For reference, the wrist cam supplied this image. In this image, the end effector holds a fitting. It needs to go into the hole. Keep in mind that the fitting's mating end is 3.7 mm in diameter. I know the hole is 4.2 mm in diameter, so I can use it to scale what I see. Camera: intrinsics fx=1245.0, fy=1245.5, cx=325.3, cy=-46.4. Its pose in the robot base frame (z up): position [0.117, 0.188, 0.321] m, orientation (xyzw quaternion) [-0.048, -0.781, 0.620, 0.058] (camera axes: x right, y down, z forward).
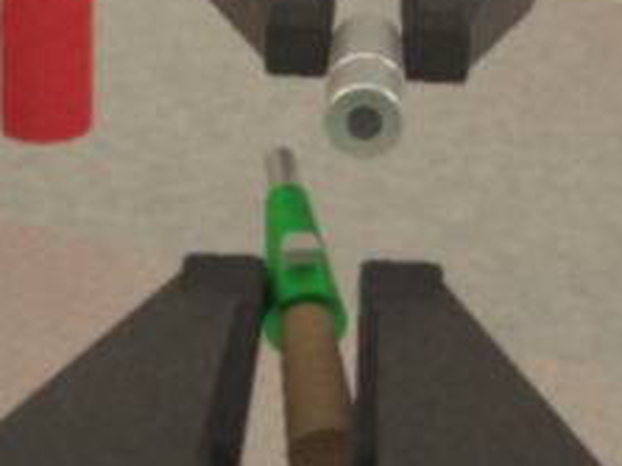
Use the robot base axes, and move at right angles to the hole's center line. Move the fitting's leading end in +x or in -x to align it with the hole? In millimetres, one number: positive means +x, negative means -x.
-8.9
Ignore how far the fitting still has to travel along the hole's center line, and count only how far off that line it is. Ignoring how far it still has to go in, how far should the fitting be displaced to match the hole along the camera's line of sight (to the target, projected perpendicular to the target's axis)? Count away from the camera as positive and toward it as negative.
-5.4 mm
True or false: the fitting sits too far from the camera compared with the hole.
True
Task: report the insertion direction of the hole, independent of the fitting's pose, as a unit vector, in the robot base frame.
[-0.19, -0.98, 0.07]
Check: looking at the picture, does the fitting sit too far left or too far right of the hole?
Too far left
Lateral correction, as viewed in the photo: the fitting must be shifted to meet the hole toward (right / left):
Right
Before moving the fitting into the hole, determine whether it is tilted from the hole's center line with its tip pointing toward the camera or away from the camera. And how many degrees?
9 degrees toward
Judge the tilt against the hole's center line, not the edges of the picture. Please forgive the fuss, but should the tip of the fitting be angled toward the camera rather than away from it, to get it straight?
No
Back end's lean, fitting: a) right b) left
a
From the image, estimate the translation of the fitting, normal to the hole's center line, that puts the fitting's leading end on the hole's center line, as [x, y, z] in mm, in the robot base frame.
[-8.9, 2.1, 4.7]
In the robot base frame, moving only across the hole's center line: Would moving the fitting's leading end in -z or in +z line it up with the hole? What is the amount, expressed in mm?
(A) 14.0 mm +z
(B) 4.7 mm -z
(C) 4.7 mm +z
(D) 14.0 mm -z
C
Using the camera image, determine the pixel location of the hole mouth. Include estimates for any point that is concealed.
(364, 123)
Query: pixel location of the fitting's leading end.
(280, 160)
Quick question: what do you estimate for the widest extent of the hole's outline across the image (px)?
38
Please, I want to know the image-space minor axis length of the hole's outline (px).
34
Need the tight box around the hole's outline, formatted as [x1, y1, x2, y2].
[345, 106, 382, 140]
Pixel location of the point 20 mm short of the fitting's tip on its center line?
(299, 282)
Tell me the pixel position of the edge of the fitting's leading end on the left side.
(264, 160)
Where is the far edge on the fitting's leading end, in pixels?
(279, 174)
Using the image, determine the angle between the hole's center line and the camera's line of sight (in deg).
25
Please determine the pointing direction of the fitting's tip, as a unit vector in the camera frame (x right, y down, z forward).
[-0.12, -0.44, 0.89]
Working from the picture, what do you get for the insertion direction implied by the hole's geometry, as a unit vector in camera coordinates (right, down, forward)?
[0.04, -0.29, 0.95]
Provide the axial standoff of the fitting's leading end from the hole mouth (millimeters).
0.6
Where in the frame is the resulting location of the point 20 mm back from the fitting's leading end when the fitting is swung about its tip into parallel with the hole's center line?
(264, 255)
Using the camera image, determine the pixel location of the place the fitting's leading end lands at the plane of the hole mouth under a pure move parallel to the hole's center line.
(281, 158)
